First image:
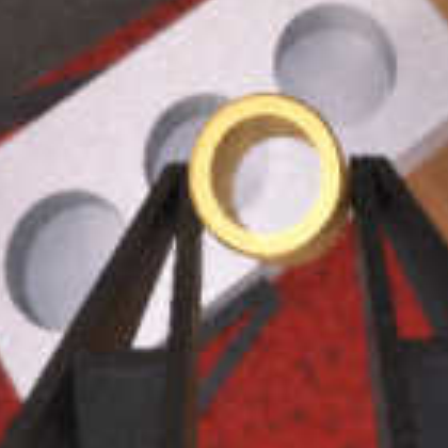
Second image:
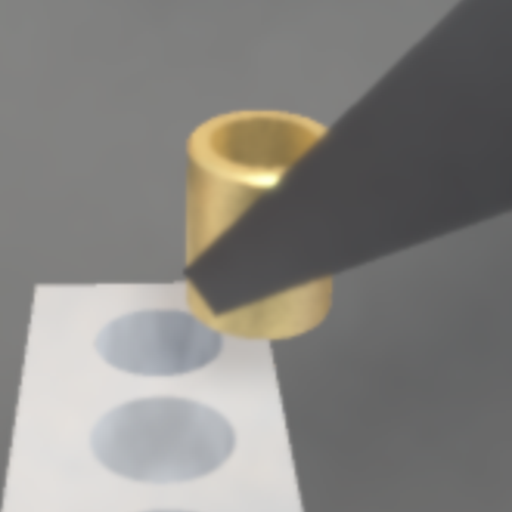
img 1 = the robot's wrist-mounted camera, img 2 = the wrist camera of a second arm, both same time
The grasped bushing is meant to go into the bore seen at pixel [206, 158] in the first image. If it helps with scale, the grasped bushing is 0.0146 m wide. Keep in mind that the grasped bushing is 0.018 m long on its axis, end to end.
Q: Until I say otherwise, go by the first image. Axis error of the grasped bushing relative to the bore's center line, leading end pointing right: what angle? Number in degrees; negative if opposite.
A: 4
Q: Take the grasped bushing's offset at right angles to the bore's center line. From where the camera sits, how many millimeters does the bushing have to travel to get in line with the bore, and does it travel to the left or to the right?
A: 9 mm, to the left
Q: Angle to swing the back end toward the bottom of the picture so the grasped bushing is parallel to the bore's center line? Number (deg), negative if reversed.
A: -4
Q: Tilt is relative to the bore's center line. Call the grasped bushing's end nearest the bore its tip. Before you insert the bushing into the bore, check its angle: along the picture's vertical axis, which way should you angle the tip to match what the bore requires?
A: Down
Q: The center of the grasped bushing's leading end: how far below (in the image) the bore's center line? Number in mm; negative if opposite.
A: 6
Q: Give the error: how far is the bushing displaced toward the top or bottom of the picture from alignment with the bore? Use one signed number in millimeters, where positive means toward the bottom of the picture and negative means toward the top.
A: +6 mm
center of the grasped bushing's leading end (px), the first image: [282, 190]
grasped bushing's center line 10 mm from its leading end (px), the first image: [273, 180]
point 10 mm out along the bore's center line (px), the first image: [199, 141]
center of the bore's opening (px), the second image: [162, 437]
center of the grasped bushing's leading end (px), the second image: [257, 296]
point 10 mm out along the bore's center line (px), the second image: [161, 353]
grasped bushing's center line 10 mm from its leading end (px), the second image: [261, 211]
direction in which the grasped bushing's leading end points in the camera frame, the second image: [0.01, 0.89, 0.46]
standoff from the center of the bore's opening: 14 mm
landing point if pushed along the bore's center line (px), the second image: [255, 411]
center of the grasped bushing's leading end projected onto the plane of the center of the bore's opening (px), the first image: [285, 209]
